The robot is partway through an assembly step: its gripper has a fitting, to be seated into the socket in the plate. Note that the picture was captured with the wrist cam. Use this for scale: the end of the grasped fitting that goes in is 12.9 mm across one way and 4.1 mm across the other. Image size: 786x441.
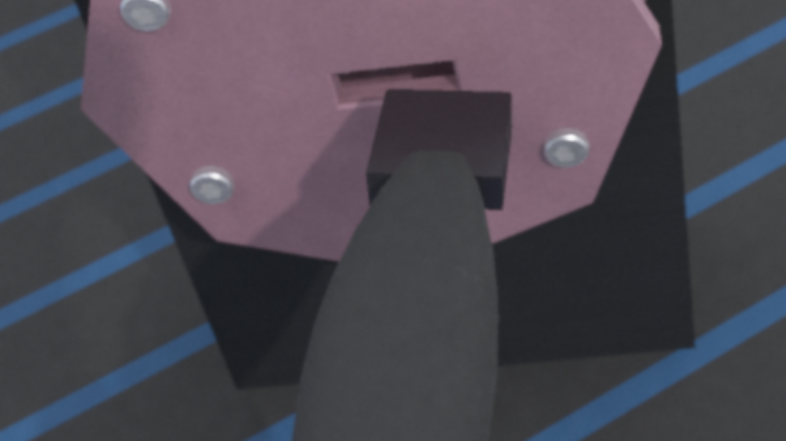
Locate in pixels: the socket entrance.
[395, 85]

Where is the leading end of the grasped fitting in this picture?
[450, 105]

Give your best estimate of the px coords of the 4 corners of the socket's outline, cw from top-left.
[330, 76], [452, 62], [459, 93], [339, 107]

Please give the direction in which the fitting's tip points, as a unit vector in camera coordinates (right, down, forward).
[0.09, -0.61, 0.79]

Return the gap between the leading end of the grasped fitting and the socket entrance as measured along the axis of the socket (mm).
6 mm

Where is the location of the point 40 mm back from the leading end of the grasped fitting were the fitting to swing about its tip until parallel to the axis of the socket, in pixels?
[443, 428]

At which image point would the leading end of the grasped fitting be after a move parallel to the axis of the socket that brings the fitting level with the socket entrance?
[450, 66]

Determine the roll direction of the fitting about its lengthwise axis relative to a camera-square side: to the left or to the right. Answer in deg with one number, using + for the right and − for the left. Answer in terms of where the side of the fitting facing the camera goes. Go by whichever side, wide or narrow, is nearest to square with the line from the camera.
-10.8

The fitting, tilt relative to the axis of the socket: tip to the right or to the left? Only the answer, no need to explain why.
Right

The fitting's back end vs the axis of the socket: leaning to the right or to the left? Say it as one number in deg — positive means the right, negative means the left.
-5.6

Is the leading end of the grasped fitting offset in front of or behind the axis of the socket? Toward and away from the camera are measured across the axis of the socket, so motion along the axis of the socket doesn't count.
In front

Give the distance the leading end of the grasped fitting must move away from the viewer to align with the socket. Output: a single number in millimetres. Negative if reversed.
3

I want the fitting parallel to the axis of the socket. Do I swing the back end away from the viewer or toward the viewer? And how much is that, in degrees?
Away, 4.3 deg

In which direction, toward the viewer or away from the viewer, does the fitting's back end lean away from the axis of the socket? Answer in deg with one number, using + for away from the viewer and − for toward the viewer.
-4.3

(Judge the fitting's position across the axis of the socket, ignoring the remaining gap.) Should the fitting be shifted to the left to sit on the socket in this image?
Yes

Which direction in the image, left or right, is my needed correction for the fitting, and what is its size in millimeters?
Left, 6 mm

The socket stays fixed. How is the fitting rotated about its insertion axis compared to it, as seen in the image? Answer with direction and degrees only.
clockwise 6.0 degrees

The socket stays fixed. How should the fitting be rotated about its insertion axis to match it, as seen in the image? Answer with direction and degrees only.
counterclockwise 6.0 degrees
